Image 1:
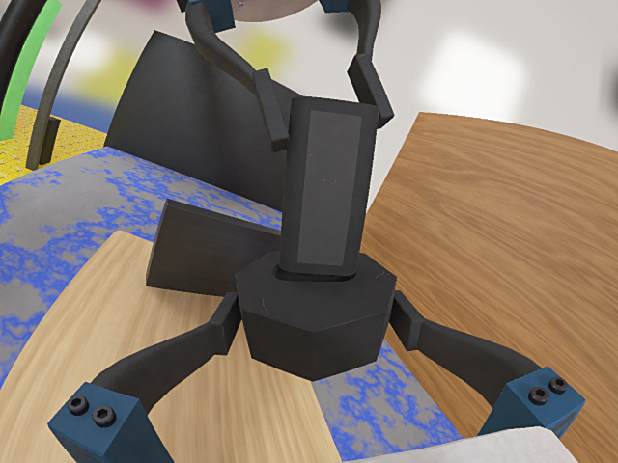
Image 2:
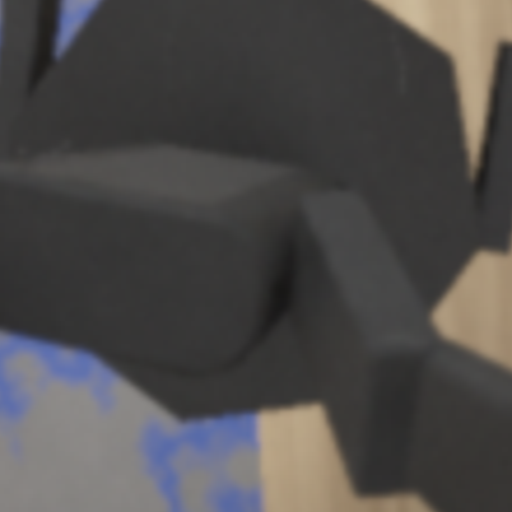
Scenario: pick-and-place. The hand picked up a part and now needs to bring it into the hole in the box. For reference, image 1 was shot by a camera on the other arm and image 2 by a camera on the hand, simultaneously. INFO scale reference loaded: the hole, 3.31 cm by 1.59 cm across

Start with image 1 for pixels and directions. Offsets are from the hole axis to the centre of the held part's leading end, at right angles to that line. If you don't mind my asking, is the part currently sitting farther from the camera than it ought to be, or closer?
closer
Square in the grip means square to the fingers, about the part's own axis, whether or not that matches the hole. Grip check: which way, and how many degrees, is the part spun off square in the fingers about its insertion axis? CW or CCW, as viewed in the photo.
CW 10°
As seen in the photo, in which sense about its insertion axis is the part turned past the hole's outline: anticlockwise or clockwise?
anticlockwise
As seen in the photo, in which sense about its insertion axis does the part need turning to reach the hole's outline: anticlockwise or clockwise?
clockwise
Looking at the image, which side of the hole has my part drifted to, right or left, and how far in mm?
Right, 1.4 mm
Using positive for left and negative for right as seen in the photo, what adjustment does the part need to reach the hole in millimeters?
+1.4 mm
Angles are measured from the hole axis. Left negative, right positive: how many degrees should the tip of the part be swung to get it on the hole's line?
5°
